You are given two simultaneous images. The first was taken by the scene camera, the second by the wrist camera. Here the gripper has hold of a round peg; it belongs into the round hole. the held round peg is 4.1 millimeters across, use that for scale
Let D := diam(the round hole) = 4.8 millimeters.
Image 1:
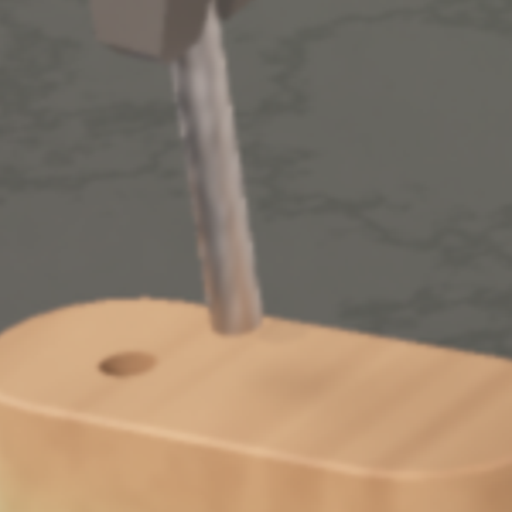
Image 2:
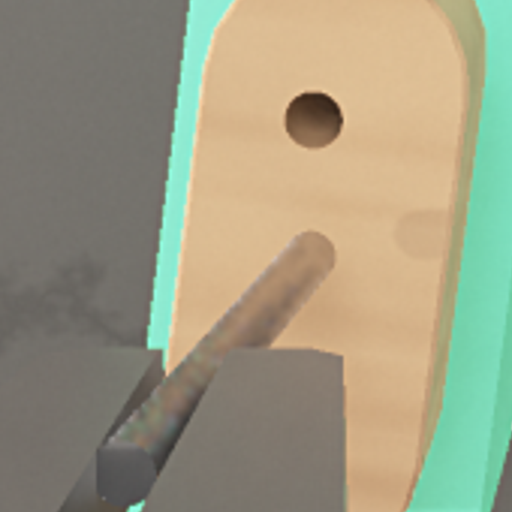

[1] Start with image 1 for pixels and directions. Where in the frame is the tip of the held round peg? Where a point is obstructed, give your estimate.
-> [237, 324]

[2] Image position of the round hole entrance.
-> [127, 364]

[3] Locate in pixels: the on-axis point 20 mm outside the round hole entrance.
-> [101, 126]

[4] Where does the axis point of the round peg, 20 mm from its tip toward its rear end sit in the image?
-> [201, 90]

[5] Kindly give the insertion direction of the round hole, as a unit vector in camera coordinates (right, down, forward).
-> [0.10, 0.95, 0.31]

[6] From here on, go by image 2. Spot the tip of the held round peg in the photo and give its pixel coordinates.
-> [310, 256]

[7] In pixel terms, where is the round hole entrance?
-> [313, 120]

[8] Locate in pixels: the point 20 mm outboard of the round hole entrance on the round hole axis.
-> [257, 194]

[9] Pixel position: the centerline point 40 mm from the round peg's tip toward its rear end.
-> [130, 465]

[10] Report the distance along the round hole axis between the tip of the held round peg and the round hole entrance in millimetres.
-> 4.2 mm

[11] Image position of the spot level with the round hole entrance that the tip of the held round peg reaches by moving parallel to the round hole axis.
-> [321, 239]

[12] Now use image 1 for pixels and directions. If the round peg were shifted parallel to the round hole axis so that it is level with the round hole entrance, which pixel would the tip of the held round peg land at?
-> [242, 373]

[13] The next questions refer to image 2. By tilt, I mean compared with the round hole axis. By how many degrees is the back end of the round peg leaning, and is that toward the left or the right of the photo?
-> 4°, toward the left.

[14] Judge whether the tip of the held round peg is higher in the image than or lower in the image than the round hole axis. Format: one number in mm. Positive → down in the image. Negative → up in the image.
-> 9.8

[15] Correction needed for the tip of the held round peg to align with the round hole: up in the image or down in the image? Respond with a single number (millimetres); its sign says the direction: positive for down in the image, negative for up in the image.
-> -9.8

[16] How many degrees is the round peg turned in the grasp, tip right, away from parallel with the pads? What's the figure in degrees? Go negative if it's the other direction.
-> 4

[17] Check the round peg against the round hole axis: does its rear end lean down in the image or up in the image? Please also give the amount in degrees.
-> Up, 1°

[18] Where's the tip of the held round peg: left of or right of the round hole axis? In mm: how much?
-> Right, 0.5 mm

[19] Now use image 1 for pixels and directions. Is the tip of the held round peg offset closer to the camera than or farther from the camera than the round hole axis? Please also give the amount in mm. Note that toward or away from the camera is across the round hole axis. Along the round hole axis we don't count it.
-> Closer, 4.3 mm

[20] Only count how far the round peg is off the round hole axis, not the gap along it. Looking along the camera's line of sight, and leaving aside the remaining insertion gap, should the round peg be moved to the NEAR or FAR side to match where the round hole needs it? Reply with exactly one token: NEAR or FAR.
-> FAR
